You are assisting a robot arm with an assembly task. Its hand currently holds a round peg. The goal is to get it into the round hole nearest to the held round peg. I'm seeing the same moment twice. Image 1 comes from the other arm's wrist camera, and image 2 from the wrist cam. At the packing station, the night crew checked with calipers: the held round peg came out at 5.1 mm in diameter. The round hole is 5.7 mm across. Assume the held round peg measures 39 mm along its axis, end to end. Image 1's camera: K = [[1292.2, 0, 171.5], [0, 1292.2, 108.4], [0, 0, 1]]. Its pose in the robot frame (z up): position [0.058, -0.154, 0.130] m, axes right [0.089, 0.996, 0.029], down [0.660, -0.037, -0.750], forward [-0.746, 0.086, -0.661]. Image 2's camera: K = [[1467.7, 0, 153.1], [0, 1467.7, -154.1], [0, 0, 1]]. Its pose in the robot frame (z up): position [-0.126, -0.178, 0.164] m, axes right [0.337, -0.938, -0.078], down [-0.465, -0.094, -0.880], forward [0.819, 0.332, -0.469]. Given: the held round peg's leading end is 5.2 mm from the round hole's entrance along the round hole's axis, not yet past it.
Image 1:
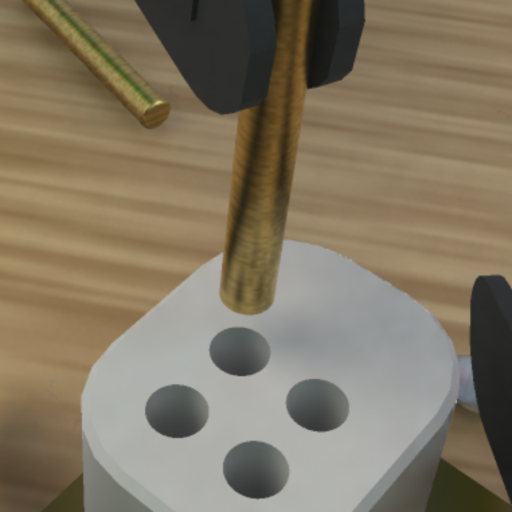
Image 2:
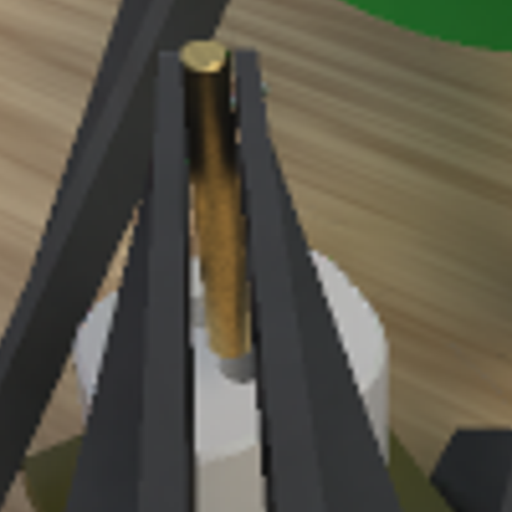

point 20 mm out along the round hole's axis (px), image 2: [234, 227]
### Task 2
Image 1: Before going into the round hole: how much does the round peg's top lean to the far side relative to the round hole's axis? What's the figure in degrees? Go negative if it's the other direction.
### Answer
-0.1
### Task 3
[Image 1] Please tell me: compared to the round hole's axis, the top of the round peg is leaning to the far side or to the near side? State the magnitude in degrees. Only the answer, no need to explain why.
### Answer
0.1 degrees to the near side
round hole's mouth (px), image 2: [243, 362]
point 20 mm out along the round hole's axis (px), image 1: [255, 198]
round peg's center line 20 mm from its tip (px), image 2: [217, 201]
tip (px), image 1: [246, 295]
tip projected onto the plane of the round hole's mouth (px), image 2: [232, 376]
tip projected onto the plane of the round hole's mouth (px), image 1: [242, 332]
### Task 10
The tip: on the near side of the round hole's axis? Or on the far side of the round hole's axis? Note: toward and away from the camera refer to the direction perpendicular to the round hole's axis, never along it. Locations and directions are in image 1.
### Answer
far side
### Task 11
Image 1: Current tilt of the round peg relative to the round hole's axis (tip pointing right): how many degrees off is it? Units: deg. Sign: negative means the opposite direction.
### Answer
-1.1
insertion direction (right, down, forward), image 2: [0.08, 0.88, 0.47]
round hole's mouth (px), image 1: [239, 351]
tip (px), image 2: [230, 342]
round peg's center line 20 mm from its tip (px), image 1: [267, 133]
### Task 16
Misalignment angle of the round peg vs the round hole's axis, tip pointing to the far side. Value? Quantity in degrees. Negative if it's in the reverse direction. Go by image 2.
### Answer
-0.7
